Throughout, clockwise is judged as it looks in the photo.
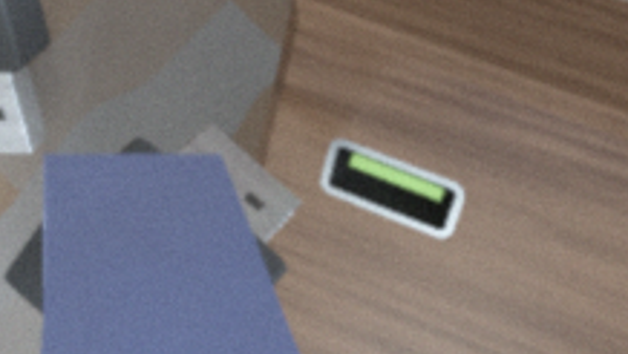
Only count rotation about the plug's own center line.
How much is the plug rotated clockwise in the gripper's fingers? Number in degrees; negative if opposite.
28

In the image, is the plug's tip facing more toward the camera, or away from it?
away
